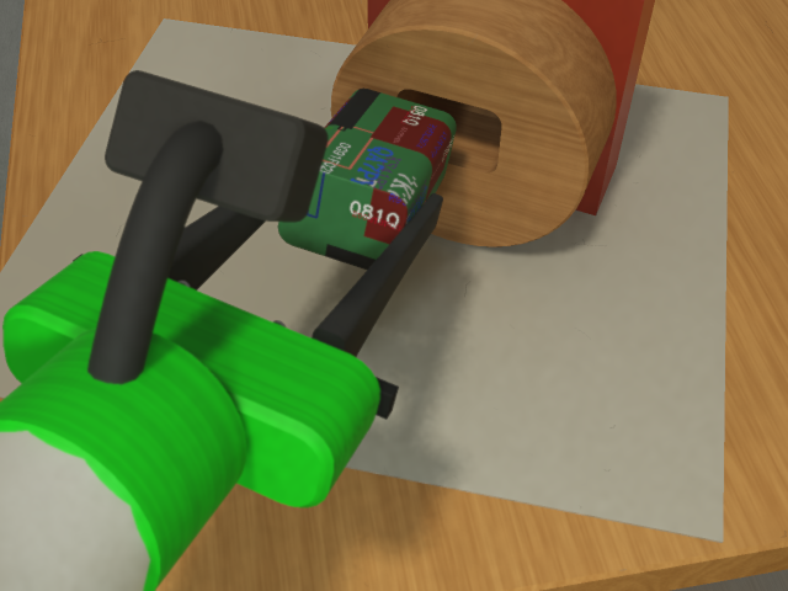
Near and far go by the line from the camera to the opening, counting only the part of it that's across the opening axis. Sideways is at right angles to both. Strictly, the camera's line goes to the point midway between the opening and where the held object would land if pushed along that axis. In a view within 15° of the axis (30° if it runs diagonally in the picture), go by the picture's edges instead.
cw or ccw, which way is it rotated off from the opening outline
cw

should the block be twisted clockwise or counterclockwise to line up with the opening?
counterclockwise

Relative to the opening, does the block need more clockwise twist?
No.

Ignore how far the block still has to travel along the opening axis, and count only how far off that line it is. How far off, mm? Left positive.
18 mm

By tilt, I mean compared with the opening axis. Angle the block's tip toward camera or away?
toward

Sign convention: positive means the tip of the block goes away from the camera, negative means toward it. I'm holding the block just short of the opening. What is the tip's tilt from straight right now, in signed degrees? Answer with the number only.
17
